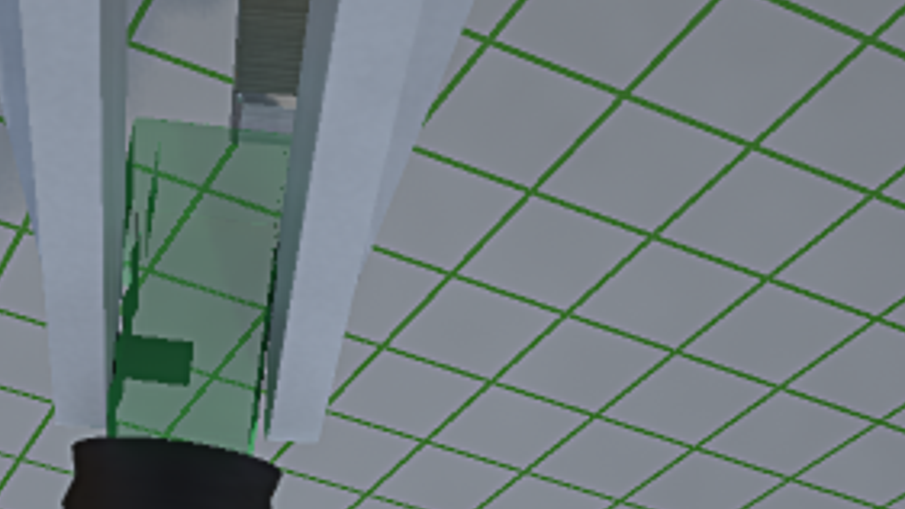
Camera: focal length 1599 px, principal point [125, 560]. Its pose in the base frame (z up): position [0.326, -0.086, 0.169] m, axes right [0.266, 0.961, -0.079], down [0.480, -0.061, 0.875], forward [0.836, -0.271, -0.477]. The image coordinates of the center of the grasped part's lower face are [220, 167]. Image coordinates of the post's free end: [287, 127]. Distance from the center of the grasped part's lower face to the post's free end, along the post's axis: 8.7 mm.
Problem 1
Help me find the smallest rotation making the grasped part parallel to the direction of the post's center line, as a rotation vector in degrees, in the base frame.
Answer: [-5, -4, 0]

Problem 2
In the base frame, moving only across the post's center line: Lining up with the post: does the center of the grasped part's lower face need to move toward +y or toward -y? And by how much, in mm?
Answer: +y, 5.6 mm

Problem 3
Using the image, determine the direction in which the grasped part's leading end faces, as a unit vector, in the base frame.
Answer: [-0.06, 0.09, -0.99]

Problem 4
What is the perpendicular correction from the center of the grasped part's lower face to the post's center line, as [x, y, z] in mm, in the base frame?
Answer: [4.5, 5.6, 0.0]

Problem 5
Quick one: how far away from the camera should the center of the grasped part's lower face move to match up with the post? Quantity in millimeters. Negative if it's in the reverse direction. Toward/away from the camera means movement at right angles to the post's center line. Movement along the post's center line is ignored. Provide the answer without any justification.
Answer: 3.1

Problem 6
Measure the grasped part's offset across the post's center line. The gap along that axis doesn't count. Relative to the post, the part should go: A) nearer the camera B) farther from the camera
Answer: B

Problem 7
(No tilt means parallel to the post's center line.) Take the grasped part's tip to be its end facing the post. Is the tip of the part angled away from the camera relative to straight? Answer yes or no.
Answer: no

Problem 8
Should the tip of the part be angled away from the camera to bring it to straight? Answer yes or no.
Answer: yes

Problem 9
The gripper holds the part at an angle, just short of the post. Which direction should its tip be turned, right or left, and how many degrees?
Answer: Left, 3.9 degrees

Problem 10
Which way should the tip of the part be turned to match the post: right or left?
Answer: Left

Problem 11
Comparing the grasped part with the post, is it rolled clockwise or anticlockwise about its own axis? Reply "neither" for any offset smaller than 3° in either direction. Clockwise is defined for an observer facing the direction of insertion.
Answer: neither

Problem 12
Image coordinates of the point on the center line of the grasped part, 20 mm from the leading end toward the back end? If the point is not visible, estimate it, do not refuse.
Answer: [194, 339]

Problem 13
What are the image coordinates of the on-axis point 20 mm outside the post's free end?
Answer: [281, 280]

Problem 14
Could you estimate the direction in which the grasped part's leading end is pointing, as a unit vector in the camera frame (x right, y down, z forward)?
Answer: [0.14, -0.91, 0.40]

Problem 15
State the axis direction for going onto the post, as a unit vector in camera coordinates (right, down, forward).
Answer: [0.08, -0.88, 0.48]

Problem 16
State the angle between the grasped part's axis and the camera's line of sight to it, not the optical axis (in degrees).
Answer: 52.4°

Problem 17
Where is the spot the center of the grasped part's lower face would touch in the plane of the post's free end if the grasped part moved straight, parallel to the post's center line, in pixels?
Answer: [224, 103]

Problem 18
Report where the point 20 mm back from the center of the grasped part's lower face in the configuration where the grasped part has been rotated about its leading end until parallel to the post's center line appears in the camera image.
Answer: [209, 330]
